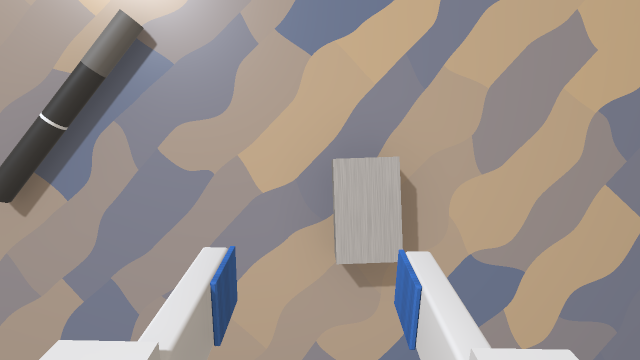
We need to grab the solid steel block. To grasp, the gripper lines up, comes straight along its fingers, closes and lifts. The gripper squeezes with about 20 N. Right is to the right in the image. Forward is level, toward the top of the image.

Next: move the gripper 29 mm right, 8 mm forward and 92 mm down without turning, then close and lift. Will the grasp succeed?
Yes

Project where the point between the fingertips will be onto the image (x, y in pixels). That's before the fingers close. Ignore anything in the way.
(366, 219)
